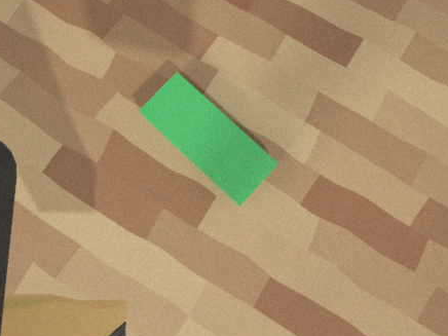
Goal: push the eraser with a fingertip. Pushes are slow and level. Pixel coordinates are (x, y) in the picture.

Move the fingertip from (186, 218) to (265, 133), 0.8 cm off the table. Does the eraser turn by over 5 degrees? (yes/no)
yes
